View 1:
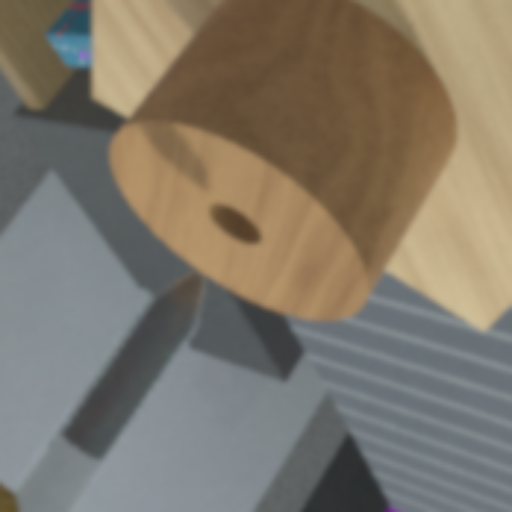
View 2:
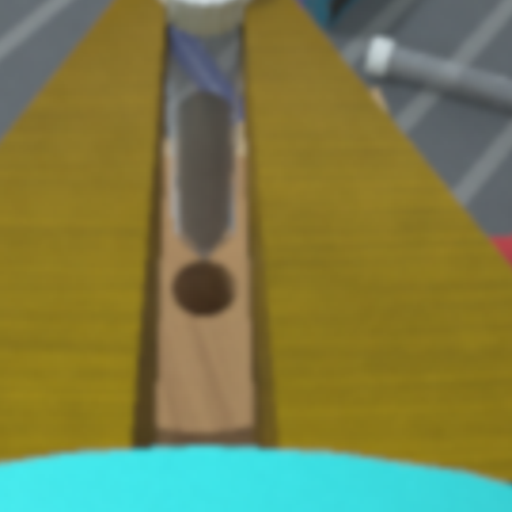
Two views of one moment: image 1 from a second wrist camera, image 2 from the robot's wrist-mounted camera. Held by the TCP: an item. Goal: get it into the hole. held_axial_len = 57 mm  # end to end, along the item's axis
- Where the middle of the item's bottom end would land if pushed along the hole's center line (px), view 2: (204, 288)
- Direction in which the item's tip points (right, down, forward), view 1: [0.55, -0.79, 0.27]
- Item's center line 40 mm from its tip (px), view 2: (204, 67)
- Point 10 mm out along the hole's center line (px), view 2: (204, 251)
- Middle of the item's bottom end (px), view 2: (204, 252)
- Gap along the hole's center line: 9.8 mm
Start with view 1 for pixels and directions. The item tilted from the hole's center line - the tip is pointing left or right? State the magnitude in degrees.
0°
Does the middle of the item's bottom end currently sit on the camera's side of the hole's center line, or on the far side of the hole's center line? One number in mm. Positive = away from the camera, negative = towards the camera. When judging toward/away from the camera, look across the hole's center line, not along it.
0.0
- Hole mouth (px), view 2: (204, 288)
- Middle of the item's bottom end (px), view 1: (200, 273)
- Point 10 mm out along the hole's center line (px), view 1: (200, 275)
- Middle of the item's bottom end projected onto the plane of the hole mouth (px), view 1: (234, 224)
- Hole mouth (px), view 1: (234, 224)
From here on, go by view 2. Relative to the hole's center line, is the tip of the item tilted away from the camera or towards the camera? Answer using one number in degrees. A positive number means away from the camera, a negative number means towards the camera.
0
